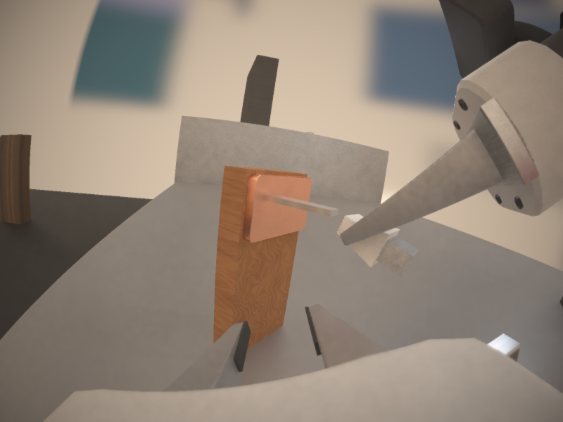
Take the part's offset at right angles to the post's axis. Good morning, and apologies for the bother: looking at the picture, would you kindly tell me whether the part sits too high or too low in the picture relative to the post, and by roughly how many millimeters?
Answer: Too low, by 3.5 mm
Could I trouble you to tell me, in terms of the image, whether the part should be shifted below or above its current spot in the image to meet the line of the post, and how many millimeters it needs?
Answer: Above, 3.5 mm
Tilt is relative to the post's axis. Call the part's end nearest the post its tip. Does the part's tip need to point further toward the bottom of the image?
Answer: Yes
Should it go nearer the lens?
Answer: Yes
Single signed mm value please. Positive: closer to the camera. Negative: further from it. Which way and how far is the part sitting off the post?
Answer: -4.0
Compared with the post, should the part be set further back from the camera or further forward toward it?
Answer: Further forward
